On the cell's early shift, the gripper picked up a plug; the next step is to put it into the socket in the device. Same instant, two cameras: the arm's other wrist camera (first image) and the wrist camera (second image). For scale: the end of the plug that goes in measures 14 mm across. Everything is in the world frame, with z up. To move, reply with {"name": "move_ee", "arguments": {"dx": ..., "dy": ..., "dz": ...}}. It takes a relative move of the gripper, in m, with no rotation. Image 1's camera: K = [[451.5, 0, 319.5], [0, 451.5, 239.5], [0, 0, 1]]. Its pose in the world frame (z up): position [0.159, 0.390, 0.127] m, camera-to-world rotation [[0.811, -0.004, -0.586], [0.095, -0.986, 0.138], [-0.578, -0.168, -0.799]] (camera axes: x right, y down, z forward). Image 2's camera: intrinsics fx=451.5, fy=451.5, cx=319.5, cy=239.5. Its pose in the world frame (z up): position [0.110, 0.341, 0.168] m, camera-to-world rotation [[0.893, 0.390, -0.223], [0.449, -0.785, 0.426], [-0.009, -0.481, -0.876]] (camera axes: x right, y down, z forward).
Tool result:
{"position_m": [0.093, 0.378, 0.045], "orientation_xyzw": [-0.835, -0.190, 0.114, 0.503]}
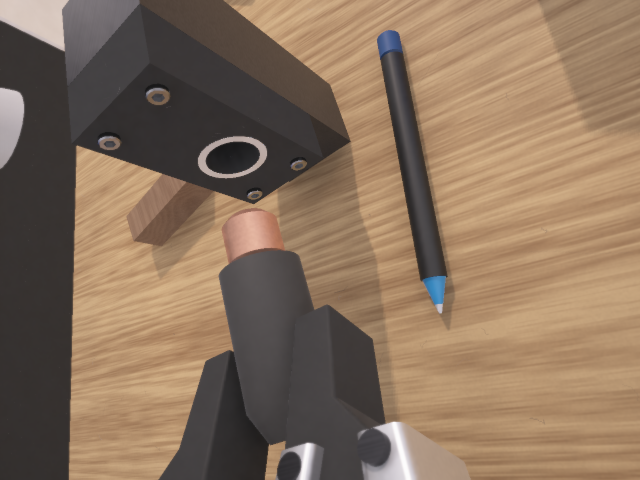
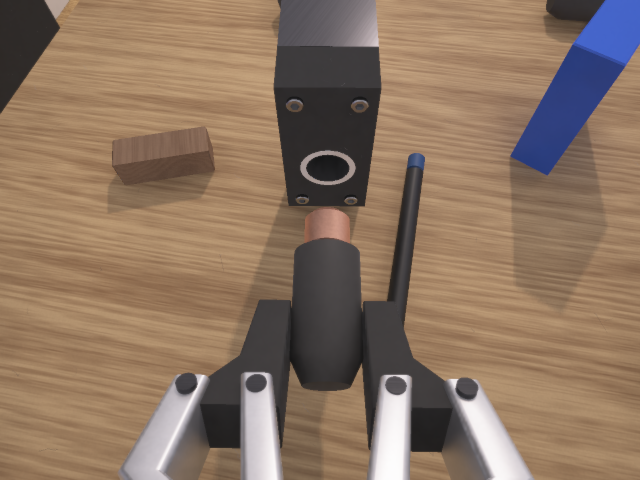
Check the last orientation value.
[-0.835, -0.190, 0.114, 0.503]

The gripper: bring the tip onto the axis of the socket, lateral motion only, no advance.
{"name": "move_ee", "arguments": {"dx": 0.000, "dy": 0.000, "dz": 0.000}}

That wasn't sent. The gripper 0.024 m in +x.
{"name": "move_ee", "arguments": {"dx": 0.024, "dy": 0.000, "dz": 0.000}}
